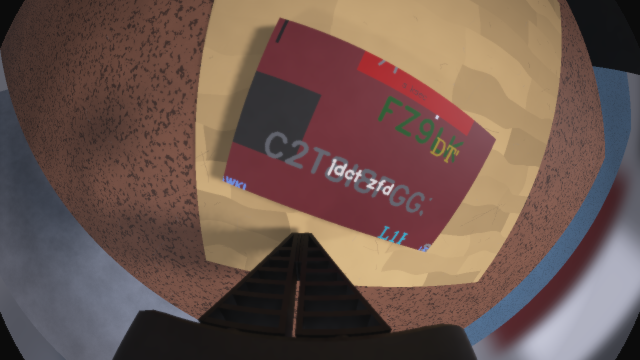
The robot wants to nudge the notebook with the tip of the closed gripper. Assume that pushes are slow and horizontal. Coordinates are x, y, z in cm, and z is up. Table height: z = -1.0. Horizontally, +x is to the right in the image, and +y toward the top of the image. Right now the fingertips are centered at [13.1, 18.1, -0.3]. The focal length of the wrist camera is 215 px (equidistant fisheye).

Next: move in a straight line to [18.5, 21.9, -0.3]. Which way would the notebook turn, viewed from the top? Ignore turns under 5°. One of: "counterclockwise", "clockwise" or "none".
counterclockwise

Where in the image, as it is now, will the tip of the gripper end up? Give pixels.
[399, 185]

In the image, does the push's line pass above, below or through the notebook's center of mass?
Below it

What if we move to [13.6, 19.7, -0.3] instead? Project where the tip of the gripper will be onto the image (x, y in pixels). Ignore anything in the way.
[310, 222]

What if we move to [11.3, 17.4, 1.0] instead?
[269, 265]
